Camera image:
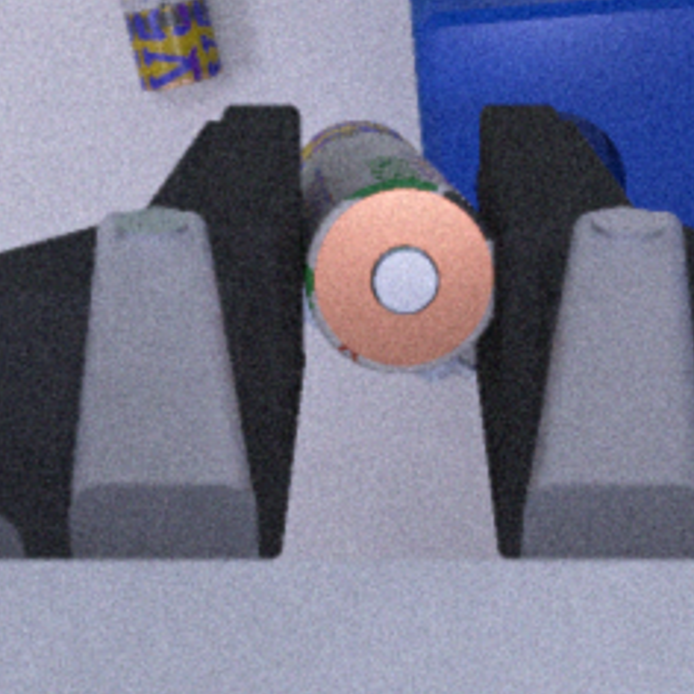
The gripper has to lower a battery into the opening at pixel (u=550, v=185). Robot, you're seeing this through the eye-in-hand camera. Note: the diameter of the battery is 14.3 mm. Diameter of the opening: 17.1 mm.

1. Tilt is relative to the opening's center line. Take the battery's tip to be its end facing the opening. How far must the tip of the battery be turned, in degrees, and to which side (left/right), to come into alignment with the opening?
7 degrees, right
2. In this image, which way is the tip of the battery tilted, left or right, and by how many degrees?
Left, 7 degrees
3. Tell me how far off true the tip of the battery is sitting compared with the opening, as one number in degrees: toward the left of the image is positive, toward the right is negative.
7°
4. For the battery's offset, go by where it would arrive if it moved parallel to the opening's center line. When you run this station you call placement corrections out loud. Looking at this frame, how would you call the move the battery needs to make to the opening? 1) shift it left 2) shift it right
2
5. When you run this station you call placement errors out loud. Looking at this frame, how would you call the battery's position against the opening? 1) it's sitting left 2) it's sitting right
1
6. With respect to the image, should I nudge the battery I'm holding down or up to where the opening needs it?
down
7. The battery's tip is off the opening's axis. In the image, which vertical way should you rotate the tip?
Up
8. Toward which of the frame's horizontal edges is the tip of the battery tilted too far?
Toward the bottom edge
